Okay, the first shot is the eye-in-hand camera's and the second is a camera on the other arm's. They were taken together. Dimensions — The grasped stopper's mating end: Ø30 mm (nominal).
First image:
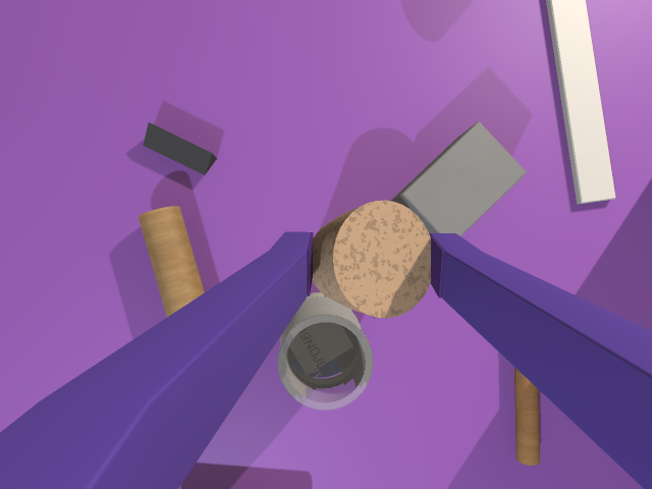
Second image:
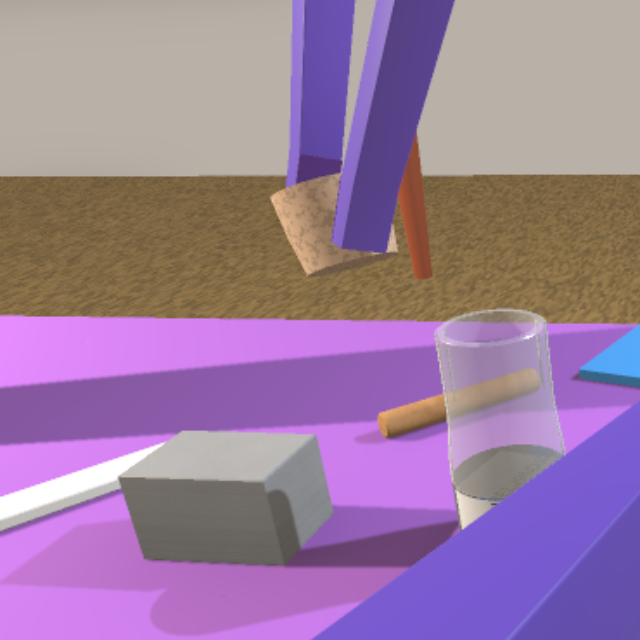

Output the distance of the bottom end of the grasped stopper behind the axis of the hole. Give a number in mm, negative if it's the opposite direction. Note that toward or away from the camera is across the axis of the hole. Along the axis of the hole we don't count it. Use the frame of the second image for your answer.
-9.1
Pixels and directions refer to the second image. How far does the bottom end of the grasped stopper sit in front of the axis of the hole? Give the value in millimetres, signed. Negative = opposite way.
9.1
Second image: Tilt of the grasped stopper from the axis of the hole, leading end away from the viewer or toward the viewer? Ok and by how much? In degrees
20° toward
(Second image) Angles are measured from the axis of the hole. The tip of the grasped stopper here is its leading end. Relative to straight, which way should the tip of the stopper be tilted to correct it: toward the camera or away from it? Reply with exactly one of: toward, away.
away
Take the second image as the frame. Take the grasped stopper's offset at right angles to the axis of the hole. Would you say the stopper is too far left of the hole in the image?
Yes
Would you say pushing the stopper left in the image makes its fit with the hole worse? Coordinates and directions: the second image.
Yes
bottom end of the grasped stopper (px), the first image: [346, 260]
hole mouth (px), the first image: [325, 362]
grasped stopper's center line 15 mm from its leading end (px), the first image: [369, 259]
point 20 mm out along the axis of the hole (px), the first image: [328, 376]
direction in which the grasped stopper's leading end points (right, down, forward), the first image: [-0.41, 0.05, 0.91]
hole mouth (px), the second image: [490, 326]
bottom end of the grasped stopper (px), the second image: [353, 264]
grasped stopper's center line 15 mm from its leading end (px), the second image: [336, 215]
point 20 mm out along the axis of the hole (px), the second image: [483, 268]
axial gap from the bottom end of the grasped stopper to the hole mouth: 28.3 mm
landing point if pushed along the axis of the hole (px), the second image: [369, 351]
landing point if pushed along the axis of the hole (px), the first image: [339, 259]
